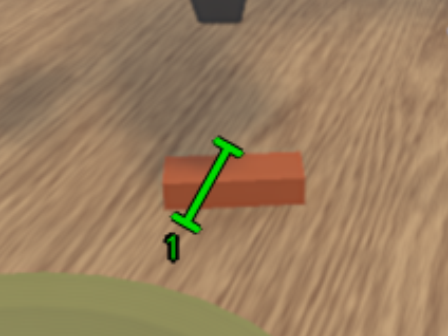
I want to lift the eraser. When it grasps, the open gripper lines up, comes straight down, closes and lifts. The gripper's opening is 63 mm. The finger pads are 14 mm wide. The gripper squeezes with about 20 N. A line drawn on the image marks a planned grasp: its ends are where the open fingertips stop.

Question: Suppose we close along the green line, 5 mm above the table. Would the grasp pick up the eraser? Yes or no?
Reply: Yes
